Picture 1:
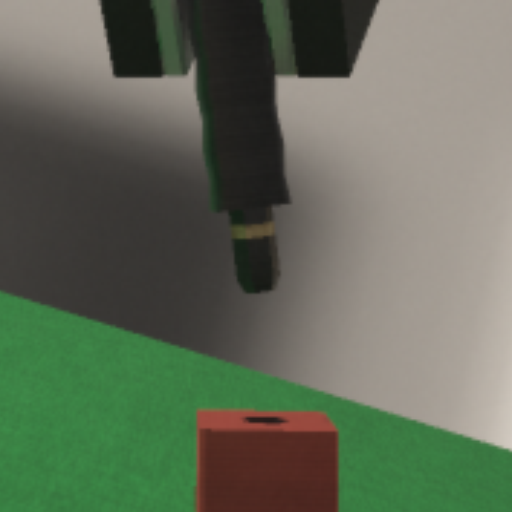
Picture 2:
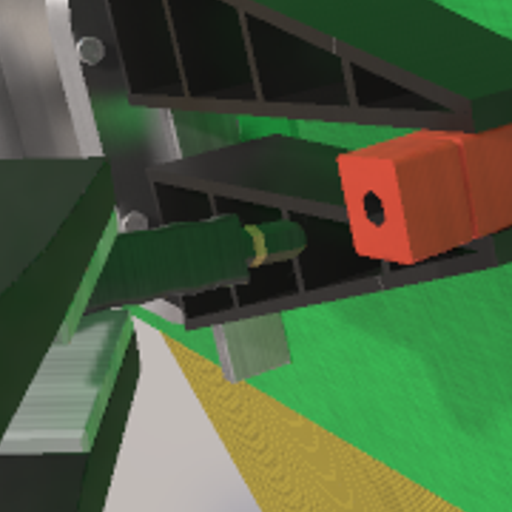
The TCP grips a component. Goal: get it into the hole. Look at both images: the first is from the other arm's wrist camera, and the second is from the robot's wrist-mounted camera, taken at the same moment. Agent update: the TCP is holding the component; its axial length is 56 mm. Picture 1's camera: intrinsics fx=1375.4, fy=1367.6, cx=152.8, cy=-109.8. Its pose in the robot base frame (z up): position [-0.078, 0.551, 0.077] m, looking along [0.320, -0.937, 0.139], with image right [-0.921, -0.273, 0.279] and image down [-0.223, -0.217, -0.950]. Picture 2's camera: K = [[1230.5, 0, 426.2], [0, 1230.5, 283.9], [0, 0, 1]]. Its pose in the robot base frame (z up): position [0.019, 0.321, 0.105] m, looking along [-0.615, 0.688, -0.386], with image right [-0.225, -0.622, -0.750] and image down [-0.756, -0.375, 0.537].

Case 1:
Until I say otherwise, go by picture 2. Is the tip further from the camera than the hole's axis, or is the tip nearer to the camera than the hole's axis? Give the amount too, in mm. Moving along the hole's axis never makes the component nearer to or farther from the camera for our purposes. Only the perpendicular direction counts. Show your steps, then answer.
Picture 2: tip at [299, 237], hole at [374, 209]
Picture 1: tip at [260, 290], hole at [264, 420]
Let g be the gap along the axis, d the offset away from picture 2's camera, and s the offset downward in picture 2
s ≈ 0.3 mm
In picture 2 it looks 8.4 mm out along the axis: 0.85 g + 0.52 d = 8.4
In picture 1 it looks 11.2 mm out along the axis: 0.99 g - 0.14 d + 0.05 s = 11.2
Solving: g = 11.0 mm, d = -1.9 mm
Final answer: Nearer, 1.9 mm
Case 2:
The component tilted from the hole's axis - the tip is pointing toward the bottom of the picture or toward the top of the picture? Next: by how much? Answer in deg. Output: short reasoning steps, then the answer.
Tip at [299, 237]
20 mm back along its center line: [118, 270]
If it were straight, that would be at [127, 296]
The difference has a component of 28.1 px toward the top of the picture
At about 10.32 px/mm, that's 28.1 / 10.32 = 2.7 mm
Its rear end leans asin(2.7 / 20) = 8° that way, so its tip points toward the bottom of the picture
Final answer: Down, 8°
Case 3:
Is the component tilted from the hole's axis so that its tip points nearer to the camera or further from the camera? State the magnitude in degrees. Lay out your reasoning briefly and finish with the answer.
If it were straight, the component would be seen about 62° from end-on
It's seen about 63° from end-on
Its rear end leans 63 - 62 = 1° further from the camera, so its tip points nearer to the camera
Final answer: Nearer, 1°
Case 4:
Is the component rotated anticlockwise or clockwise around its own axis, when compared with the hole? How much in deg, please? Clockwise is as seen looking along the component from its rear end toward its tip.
Can't tell exactly from this view: probably between 3° anticlockwise and 37° anticlockwise. A closer look or another angle would help.
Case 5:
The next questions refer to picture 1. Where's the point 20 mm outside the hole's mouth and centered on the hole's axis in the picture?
[264, 192]
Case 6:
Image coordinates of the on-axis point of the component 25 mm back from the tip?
[227, 23]
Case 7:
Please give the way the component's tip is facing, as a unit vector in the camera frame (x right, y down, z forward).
[0.11, 0.98, -0.17]
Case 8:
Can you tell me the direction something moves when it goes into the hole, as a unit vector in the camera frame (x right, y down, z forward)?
[-0.02, 0.98, -0.22]
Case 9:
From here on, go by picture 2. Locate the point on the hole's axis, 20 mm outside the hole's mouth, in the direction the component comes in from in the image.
[217, 262]
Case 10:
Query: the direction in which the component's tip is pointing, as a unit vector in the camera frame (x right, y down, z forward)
[0.83, -0.18, 0.53]
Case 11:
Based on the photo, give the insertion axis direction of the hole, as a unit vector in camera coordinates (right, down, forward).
[0.78, -0.31, 0.54]
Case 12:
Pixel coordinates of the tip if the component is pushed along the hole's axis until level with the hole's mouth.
[383, 208]
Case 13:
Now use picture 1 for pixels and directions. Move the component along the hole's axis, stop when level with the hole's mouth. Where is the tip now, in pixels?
[260, 416]
